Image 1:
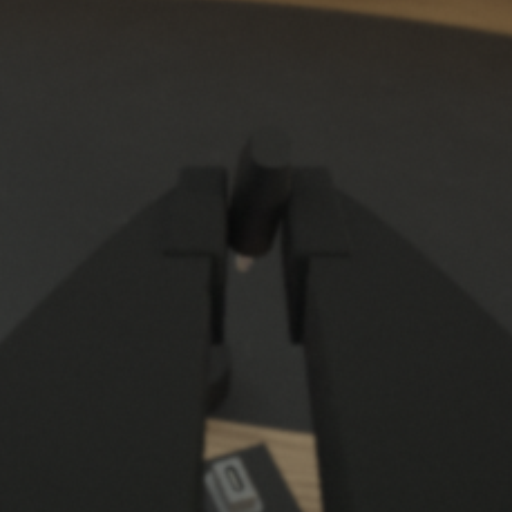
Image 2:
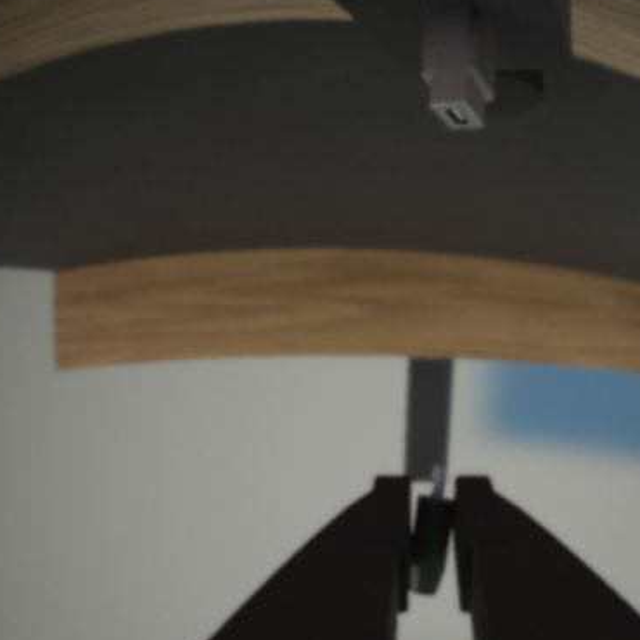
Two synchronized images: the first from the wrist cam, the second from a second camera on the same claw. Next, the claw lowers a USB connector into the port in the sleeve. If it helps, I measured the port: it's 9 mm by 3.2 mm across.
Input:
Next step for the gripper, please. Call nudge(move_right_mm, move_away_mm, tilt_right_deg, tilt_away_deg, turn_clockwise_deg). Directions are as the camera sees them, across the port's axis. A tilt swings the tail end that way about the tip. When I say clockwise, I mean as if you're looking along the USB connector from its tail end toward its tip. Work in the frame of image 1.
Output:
nudge(0.7, -1.6, -7, 16, -22)
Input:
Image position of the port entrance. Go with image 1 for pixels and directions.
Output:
(234, 478)
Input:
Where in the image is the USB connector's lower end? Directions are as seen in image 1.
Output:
(243, 253)
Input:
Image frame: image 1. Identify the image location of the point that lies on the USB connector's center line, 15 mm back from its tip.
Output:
(256, 202)
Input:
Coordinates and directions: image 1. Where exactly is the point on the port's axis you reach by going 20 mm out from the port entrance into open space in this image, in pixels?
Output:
(236, 437)
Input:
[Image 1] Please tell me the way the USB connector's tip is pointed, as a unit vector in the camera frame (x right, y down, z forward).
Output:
[-0.16, 0.66, 0.73]
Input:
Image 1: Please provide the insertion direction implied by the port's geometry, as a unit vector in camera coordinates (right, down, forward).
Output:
[-0.05, 0.85, 0.52]
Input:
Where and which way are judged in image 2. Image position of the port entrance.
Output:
(457, 117)
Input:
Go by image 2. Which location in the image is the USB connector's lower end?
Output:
(441, 466)
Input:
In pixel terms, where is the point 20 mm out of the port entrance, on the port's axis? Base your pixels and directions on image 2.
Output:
(453, 201)
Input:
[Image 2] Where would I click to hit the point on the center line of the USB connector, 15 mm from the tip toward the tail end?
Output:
(431, 532)
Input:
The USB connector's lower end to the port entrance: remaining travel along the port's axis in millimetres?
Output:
77 mm
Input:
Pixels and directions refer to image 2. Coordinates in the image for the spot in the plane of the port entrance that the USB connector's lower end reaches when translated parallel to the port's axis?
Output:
(460, 120)
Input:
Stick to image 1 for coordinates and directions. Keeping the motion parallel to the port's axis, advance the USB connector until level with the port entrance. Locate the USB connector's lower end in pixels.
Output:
(231, 473)
